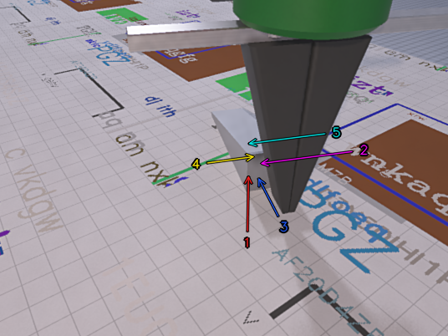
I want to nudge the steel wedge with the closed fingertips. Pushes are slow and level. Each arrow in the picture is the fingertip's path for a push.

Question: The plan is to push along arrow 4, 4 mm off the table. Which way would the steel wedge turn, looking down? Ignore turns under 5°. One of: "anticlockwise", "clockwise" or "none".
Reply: anticlockwise
